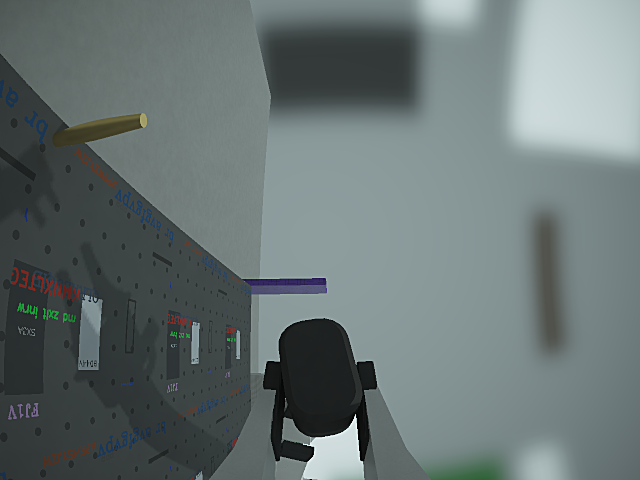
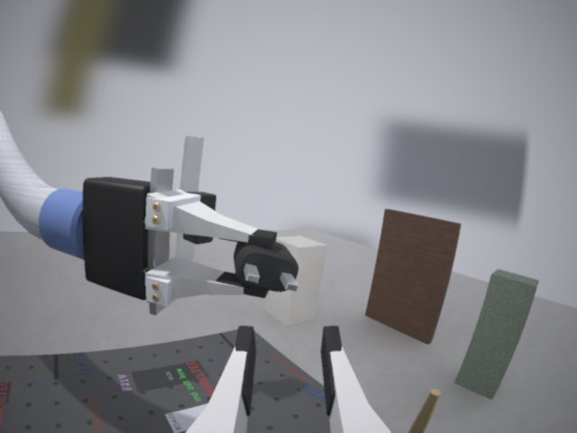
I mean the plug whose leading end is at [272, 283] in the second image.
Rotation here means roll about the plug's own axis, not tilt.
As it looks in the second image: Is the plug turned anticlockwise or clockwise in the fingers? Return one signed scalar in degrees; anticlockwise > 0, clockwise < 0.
-11
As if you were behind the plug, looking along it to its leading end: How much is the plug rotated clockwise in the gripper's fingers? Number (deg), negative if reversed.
-11
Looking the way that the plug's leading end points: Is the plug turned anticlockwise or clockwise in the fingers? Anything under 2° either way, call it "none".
anticlockwise
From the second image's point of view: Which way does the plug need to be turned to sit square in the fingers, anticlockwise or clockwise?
anticlockwise
